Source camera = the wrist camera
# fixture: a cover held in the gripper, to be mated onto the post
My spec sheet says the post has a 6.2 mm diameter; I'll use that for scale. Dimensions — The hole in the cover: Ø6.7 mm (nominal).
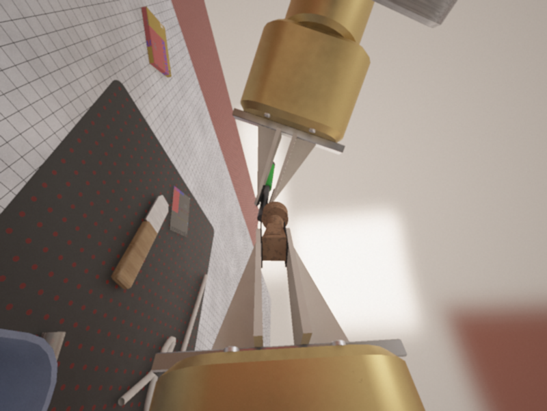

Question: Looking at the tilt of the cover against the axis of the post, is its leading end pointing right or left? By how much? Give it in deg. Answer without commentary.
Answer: Left, 1.0°
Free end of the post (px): (261, 218)
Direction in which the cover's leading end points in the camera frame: [0.02, -0.36, 0.93]
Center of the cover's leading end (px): (275, 212)
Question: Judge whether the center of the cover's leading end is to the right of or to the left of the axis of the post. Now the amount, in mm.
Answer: Right, 9.3 mm
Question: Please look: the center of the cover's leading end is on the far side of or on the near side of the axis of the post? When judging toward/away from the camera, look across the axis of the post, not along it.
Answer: Near side
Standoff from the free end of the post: 1.0 mm
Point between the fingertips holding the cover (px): (272, 232)
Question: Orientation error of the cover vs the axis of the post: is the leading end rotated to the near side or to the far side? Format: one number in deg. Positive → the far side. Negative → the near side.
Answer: 6.3
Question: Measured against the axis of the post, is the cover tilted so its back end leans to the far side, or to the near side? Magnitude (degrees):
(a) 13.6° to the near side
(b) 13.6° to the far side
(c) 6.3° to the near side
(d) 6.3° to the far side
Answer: c
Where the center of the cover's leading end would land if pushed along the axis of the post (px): (275, 212)
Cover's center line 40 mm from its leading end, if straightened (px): (272, 247)
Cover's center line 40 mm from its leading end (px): (274, 241)
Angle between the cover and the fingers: 20.9°
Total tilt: 6.3°
